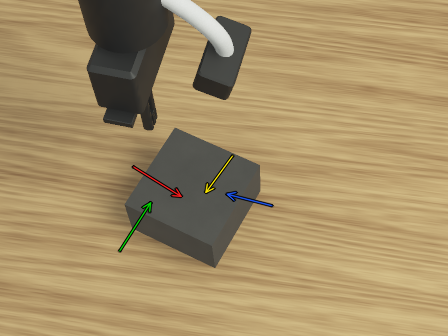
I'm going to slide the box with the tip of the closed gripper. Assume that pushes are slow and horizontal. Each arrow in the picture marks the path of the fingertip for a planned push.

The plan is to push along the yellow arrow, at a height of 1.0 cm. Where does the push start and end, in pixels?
From [232, 155] to [205, 192]

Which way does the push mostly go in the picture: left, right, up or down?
down

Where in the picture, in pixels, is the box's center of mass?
[194, 197]

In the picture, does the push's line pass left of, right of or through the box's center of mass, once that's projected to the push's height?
Through it

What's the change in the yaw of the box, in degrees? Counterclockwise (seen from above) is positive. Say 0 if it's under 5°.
0
